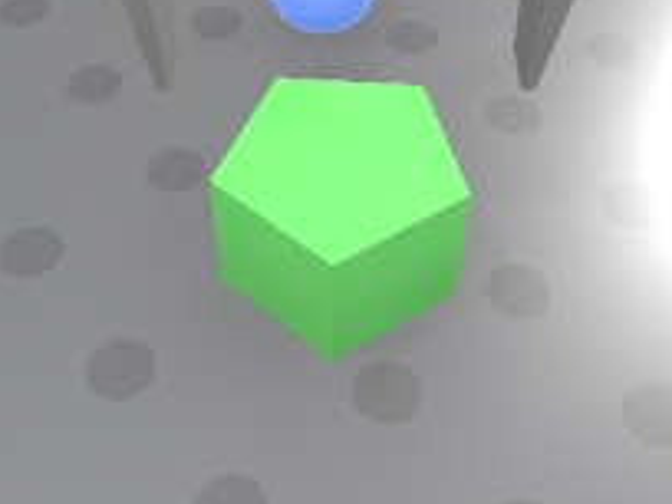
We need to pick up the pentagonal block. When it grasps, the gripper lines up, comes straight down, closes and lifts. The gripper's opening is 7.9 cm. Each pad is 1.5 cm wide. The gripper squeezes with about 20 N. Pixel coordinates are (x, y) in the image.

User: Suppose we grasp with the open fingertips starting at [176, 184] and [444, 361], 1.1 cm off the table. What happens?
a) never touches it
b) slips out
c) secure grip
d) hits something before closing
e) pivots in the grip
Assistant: c
